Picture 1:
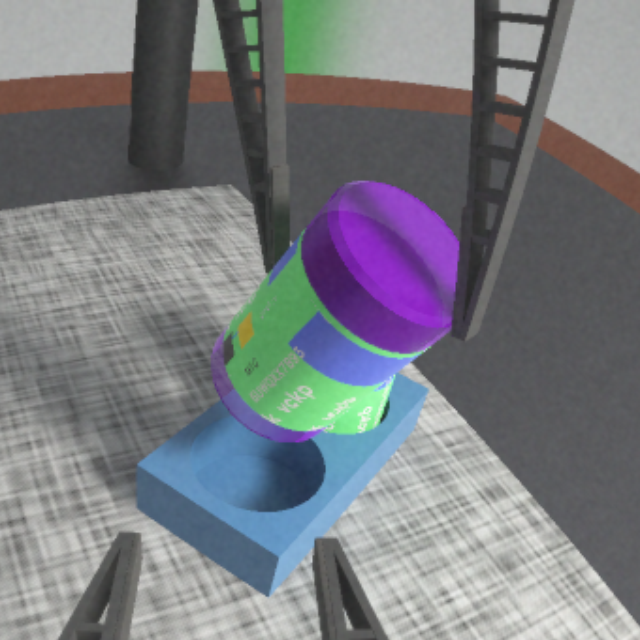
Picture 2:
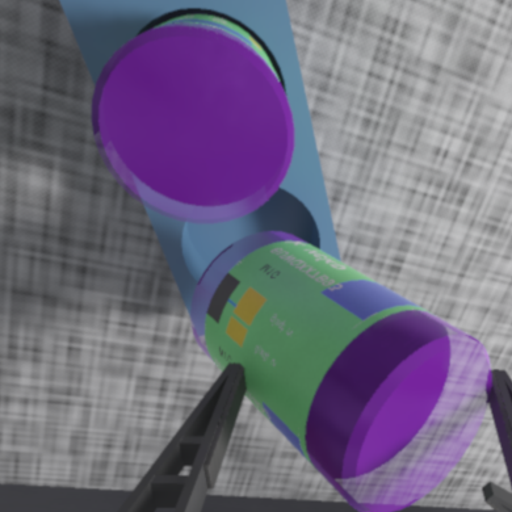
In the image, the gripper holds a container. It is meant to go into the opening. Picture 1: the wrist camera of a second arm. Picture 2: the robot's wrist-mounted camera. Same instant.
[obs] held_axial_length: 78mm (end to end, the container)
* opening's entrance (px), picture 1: (258,459)
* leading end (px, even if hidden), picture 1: (272,380)
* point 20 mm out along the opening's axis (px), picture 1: (265,421)
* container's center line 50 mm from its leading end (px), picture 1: (351,302)
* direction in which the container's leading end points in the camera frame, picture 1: [-0.42, 0.37, 0.82]
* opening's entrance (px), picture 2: (253,247)
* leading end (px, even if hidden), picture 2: (259,299)
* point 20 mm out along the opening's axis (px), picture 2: (255,270)
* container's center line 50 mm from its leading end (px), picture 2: (353,372)
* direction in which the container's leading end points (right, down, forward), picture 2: [-0.65, -0.39, 0.65]
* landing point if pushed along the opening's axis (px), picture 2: (255,249)
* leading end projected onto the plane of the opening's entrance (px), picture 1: (257,461)

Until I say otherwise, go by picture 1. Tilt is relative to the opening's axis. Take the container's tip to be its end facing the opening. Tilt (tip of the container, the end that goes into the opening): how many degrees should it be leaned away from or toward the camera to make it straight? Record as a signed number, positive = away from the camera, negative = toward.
-17°

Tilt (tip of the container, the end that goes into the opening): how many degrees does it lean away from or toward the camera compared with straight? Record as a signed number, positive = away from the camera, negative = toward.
17°

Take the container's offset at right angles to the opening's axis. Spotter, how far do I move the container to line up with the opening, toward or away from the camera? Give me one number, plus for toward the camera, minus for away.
-1.1 mm
